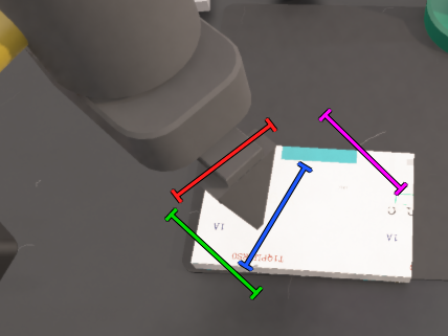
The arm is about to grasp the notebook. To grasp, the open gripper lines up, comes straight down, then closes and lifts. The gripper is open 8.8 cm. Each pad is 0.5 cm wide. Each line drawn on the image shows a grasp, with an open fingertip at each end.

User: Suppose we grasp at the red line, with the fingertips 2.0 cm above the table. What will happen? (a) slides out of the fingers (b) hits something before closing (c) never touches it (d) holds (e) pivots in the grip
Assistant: c
